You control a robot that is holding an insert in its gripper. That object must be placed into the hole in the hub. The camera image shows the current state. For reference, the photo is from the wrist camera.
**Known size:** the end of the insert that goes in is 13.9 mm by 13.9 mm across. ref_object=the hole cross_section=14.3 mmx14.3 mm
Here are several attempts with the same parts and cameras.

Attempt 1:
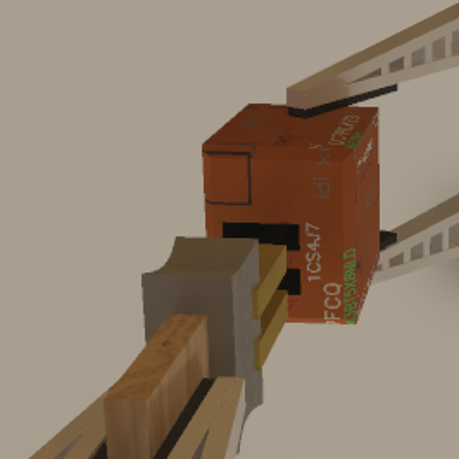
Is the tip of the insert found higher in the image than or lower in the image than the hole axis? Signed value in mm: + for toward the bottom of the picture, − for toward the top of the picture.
0

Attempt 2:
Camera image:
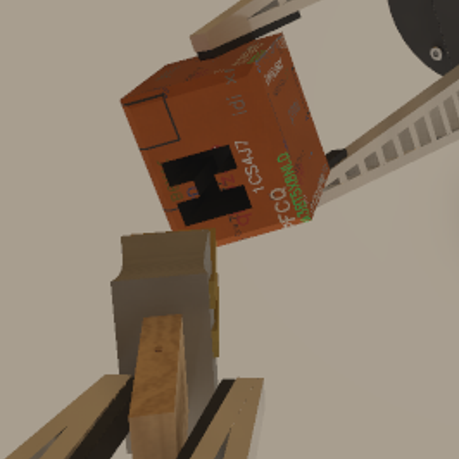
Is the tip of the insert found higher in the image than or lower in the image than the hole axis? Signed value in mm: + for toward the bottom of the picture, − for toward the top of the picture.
4
